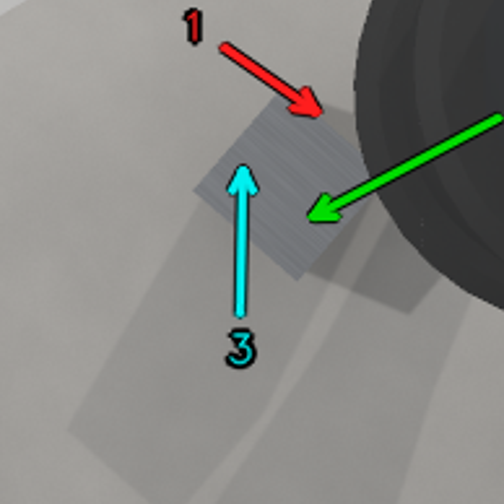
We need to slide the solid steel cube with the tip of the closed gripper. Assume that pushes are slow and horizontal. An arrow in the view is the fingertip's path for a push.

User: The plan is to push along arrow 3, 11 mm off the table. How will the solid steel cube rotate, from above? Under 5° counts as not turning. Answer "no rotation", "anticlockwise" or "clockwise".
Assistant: clockwise

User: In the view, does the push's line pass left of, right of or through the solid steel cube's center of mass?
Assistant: Left of it

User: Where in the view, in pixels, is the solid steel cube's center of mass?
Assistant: [293, 182]
